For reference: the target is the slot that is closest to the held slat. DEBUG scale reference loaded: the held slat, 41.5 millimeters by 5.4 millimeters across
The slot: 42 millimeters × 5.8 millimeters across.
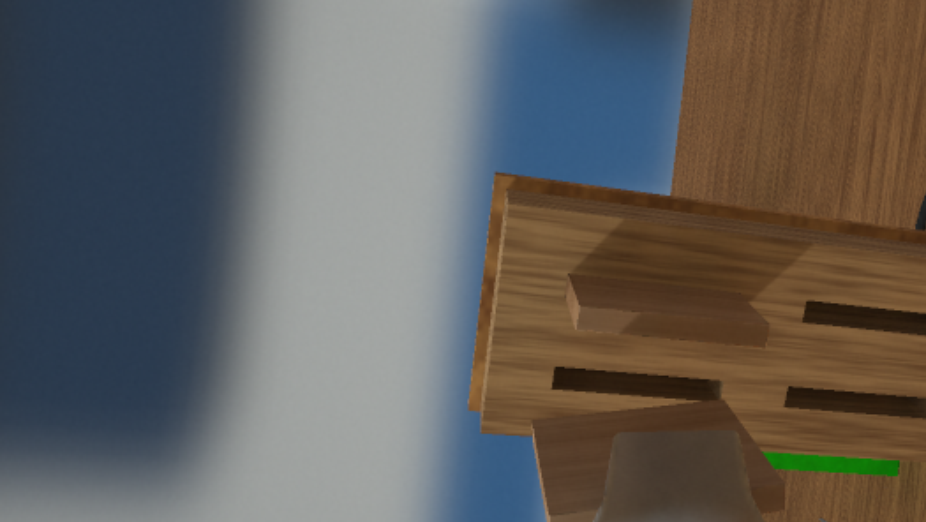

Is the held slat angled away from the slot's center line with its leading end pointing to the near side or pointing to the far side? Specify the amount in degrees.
0°
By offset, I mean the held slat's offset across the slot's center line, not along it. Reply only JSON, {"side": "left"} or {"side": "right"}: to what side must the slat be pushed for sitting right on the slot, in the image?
{"side": "right"}
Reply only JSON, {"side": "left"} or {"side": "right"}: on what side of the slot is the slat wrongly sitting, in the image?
{"side": "left"}
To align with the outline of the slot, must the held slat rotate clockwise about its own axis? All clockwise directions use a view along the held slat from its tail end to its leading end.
yes
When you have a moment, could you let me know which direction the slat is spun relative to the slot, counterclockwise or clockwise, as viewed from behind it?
Counterclockwise
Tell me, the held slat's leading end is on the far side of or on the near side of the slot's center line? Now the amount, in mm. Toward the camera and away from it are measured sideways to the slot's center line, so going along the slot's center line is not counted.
4.2 mm to the near side
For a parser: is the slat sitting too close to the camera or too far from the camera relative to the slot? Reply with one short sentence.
It is too close to the camera.
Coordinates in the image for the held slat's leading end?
(630, 420)
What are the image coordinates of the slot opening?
(639, 384)
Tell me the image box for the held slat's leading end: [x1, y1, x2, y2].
[531, 398, 723, 443]
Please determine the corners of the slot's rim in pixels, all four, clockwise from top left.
(554, 366), (724, 380), (720, 402), (551, 389)
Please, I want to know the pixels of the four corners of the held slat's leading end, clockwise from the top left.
(531, 419), (723, 398), (723, 421), (533, 443)
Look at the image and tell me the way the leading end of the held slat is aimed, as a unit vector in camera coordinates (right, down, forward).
[-0.23, -0.27, 0.93]
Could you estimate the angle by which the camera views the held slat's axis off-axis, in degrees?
26
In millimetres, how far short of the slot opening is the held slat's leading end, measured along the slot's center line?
24.6 mm
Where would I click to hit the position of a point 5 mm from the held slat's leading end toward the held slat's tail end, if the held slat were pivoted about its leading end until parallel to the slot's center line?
(633, 430)
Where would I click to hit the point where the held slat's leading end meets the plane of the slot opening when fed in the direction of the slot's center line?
(614, 378)
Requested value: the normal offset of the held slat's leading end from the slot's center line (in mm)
6.5
